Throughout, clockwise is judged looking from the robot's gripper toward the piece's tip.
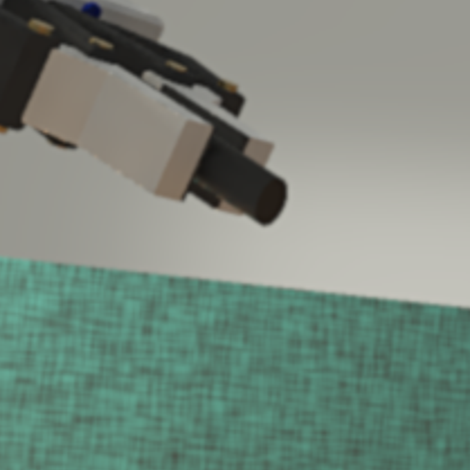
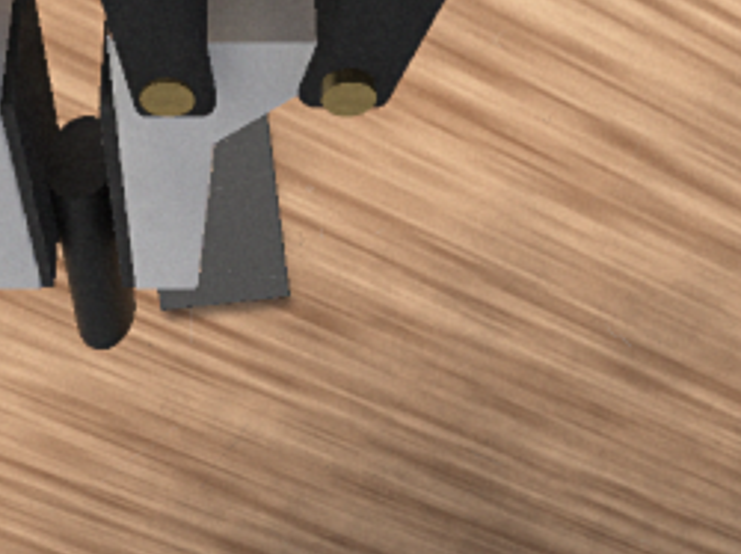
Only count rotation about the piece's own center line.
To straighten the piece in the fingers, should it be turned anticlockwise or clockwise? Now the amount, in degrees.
Anticlockwise, 8 degrees
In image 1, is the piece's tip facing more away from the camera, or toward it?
Toward
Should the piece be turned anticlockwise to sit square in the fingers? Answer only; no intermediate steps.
Yes
